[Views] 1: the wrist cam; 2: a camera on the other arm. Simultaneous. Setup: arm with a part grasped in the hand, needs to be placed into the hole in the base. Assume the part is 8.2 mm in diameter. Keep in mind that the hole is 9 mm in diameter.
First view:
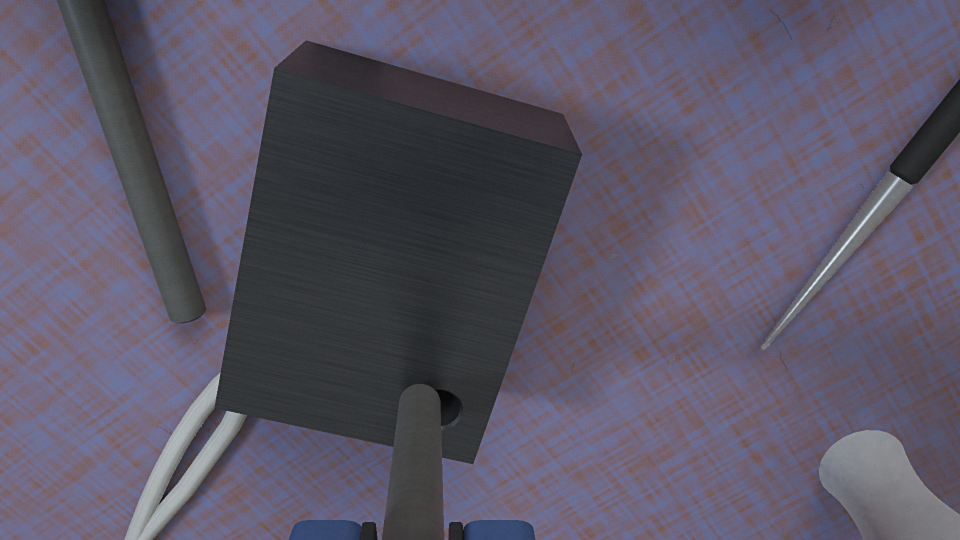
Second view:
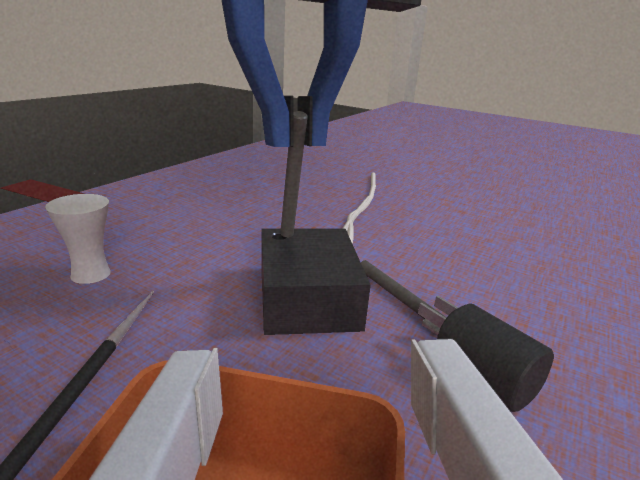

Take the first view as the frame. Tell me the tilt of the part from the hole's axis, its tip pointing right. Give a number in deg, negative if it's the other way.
-1
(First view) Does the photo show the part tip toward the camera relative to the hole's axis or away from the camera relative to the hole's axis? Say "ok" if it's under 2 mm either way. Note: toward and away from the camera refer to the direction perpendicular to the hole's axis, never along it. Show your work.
The first view: tip at (419, 402), hole at (438, 409)
The second view: tip at (286, 233), hole at (279, 236)
Let g be the gap along the axis, d the offset away from the first view's camera, and s the offset to the right in the first view
s ≈ -3.8 mm
In the first view it looks -1.3 mm out along the axis: 0.57 g + 0.82 d + 0.02 s = -1.3
In the second view it looks 1.5 mm out along the axis: 0.9 g + 0.41 d - 0.11 s = 1.5
Solving: g = 2.8 mm, d = -3.4 mm
Answer: Toward
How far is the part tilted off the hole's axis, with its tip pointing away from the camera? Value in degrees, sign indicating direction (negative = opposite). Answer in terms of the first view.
15
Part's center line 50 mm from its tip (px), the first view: (414, 521)
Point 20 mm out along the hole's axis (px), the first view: (435, 473)
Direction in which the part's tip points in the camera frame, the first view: [-0.06, -0.17, 0.98]
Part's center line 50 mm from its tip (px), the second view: (294, 163)
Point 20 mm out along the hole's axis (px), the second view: (280, 205)
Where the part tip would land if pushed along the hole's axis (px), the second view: (286, 237)
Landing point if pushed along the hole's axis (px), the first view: (420, 394)
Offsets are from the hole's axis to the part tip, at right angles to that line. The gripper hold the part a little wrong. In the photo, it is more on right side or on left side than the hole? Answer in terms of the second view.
Right side
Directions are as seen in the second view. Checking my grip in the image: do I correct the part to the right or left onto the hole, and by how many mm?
Left, 4.6 mm
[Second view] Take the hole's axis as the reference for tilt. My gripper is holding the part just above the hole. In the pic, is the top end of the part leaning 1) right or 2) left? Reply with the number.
1
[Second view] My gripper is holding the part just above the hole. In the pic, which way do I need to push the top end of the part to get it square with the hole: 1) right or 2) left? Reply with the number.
2
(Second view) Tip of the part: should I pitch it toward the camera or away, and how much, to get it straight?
Toward, 15°
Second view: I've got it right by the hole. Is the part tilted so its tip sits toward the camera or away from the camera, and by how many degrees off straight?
Tip away from the camera, 15°
